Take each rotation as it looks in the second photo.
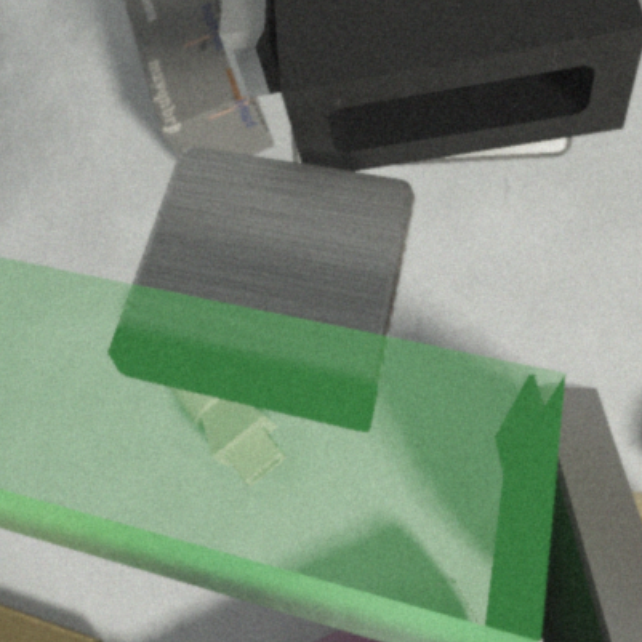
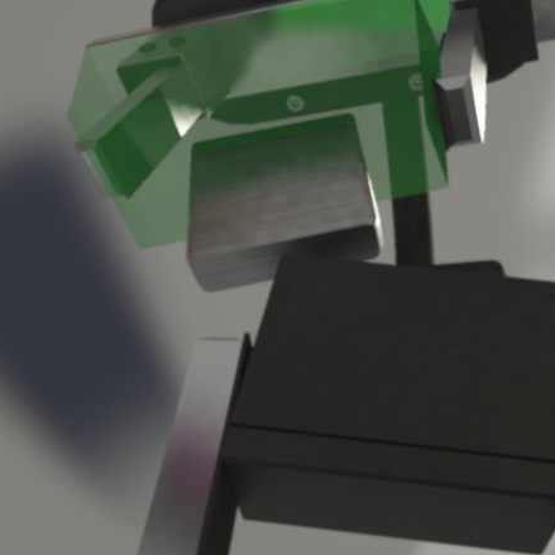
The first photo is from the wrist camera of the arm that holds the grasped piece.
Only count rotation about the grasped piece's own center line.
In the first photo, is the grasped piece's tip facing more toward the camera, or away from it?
away

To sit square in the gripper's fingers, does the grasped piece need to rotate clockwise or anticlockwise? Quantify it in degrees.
anticlockwise, 8.8°

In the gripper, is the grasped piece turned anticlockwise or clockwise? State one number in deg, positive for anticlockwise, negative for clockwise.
-8.8
